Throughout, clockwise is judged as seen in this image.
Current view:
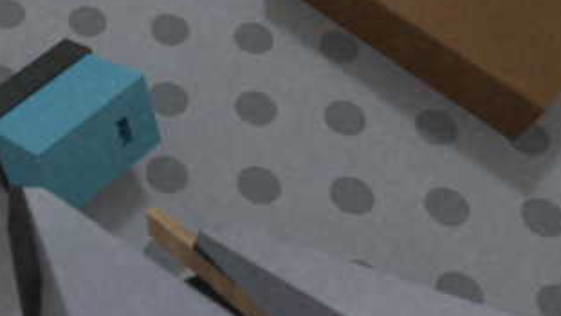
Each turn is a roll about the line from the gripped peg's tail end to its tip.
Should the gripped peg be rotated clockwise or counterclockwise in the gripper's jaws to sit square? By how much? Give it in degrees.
18° clockwise

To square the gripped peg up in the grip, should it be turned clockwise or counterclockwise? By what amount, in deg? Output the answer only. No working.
18° clockwise
